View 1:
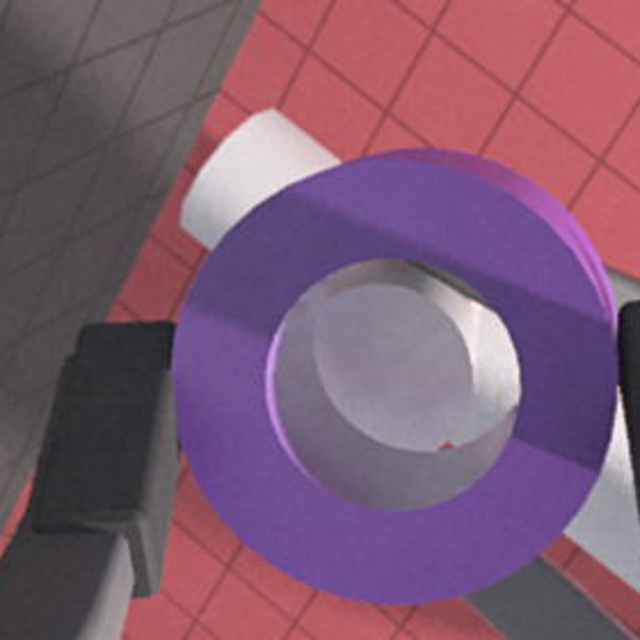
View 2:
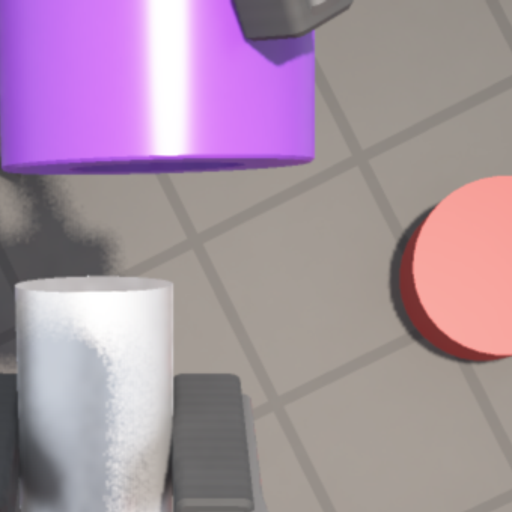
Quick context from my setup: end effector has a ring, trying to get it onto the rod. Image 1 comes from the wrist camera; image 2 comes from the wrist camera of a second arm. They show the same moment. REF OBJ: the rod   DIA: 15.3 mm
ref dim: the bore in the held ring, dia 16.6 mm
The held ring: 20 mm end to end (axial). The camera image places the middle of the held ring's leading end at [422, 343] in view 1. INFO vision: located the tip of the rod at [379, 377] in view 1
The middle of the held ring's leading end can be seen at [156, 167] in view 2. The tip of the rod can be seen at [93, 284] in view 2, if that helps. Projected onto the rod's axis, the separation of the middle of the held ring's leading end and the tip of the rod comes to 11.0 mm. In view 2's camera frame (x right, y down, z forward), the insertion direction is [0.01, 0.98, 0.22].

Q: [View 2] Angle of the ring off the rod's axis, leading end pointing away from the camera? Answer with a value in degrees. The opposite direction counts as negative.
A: -3
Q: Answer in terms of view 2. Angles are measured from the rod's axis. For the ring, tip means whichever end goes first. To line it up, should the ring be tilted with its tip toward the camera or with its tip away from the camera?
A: Tilt it 3° with its tip away from the camera.
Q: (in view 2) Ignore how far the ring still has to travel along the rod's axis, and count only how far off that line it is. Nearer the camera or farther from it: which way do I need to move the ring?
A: Farther from it.
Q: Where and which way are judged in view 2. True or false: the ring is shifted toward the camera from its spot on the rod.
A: True
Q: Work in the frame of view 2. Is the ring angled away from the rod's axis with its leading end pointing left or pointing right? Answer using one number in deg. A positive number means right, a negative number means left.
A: 1
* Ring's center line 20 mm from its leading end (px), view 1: [392, 385]
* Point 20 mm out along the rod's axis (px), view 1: [361, 427]
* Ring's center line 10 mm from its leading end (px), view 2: [154, 57]
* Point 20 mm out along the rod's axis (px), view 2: [91, 69]
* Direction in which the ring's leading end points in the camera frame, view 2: [0.03, 0.99, 0.16]
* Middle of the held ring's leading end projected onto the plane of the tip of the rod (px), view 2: [156, 284]
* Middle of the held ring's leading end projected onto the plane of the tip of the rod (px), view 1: [428, 321]
